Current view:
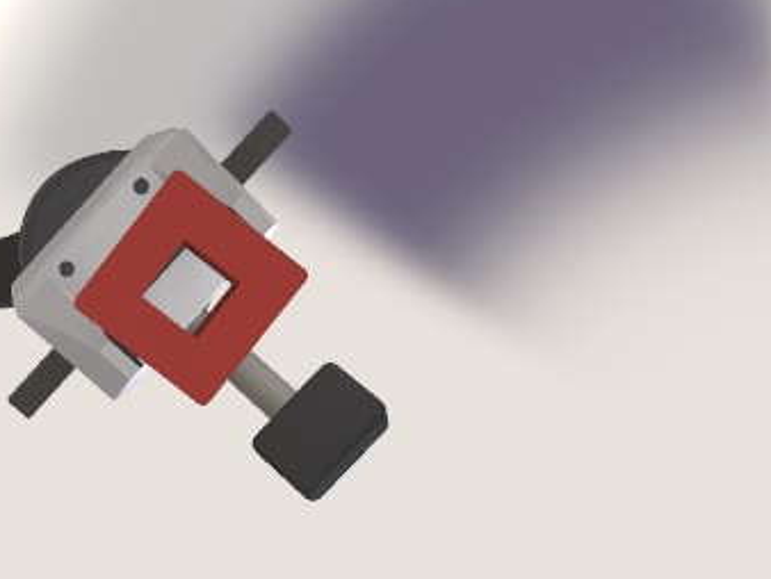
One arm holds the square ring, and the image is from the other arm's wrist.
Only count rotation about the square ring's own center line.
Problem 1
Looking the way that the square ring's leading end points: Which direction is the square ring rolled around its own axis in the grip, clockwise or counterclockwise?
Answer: clockwise

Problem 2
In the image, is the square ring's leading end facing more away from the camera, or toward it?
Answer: toward

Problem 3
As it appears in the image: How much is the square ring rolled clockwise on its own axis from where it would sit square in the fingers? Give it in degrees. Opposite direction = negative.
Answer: -4.6
